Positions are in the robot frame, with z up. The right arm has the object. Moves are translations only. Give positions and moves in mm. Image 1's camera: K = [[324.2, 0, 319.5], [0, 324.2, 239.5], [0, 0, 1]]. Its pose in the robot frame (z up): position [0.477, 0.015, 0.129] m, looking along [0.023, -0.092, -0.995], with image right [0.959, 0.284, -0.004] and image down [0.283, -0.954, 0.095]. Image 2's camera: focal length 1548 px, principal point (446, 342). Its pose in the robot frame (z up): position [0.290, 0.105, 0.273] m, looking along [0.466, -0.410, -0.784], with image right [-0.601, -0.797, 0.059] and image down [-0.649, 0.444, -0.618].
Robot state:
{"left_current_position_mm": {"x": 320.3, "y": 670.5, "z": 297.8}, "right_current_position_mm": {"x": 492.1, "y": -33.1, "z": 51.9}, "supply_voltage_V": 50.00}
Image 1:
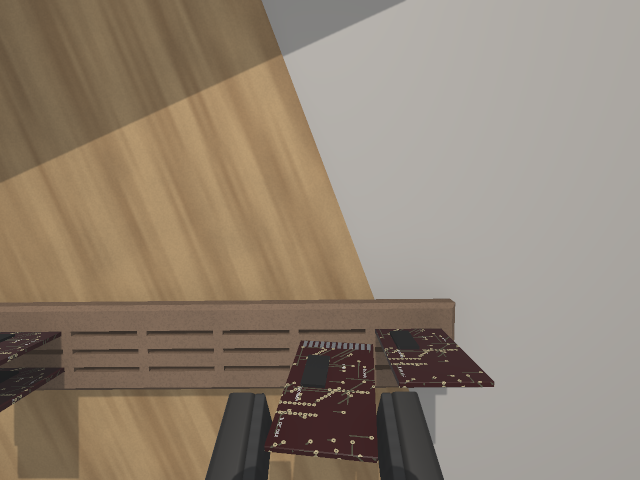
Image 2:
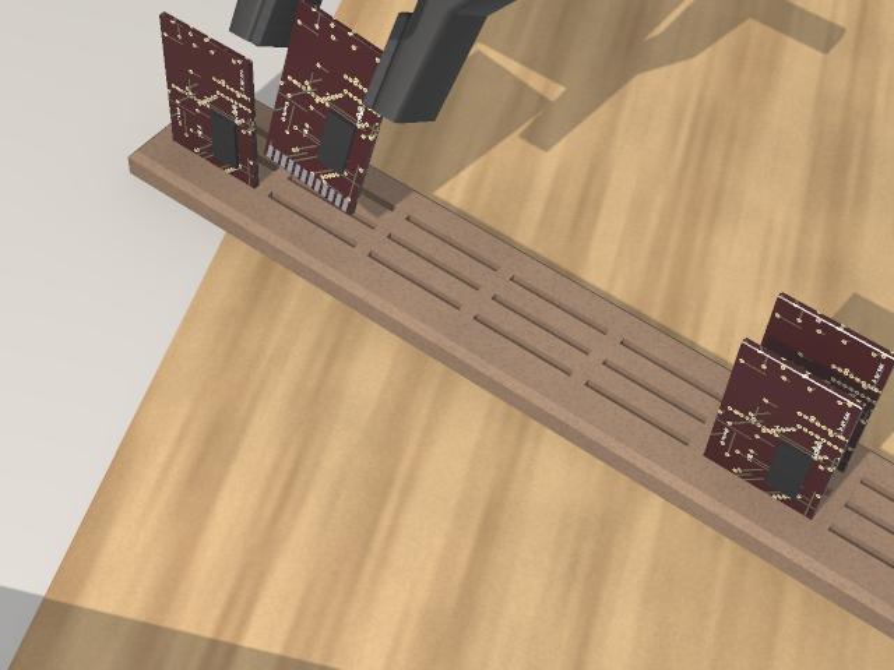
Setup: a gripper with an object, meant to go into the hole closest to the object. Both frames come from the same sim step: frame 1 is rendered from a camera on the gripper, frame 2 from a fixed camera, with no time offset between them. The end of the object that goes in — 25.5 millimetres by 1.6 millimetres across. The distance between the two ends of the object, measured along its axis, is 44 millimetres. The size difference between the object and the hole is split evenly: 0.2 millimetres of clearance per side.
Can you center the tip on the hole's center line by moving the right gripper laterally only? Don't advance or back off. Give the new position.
{"x": 490.9, "y": -33.3, "z": 51.9}
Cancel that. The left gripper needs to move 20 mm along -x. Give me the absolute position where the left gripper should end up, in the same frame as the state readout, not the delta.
{"x": 300.3, "y": 670.5, "z": 297.8}
